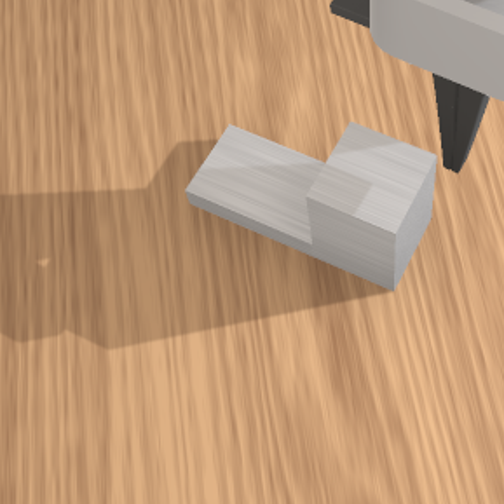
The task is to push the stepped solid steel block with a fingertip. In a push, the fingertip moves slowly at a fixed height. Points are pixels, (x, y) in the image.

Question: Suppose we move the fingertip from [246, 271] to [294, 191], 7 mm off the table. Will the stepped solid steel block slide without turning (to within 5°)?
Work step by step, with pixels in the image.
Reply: In the image, it goes mostly up.
The center of mass is at [344, 203]. Projected to the push's height, it's at [345, 220].
The push's line passes left of the center of mass.
Pushing up, left of the center of mass, turns it clockwise.
Answer: No
